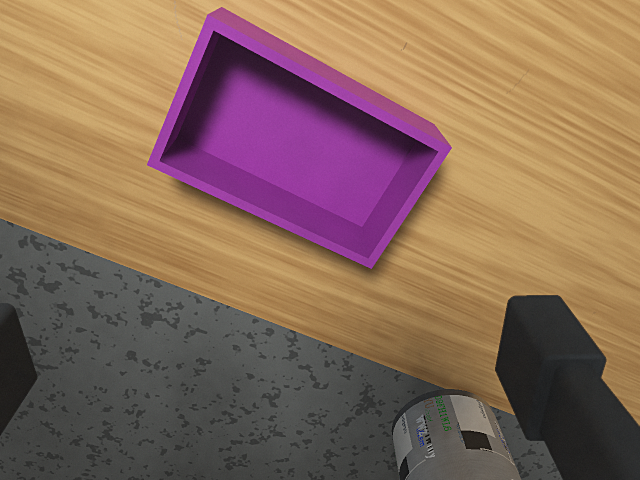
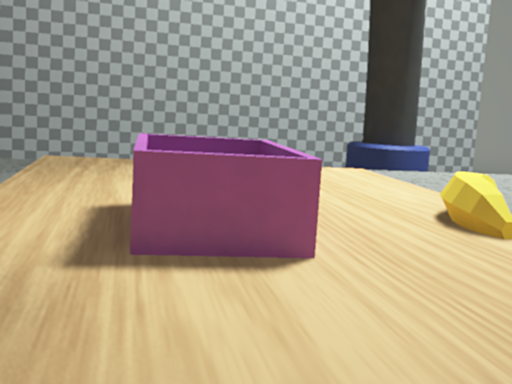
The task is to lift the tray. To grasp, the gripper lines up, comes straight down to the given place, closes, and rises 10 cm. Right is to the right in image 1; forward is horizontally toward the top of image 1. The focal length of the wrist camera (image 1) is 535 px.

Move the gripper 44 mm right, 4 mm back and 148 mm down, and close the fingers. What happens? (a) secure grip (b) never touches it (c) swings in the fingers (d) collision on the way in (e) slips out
a

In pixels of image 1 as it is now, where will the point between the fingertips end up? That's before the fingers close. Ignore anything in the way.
(388, 138)

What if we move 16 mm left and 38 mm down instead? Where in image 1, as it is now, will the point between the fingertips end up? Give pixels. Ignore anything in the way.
(213, 250)

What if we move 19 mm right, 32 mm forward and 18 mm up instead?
(375, 240)

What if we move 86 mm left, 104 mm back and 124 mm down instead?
(119, 351)

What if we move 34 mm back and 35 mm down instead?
(279, 357)

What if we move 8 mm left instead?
(225, 339)

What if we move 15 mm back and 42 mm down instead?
(278, 289)
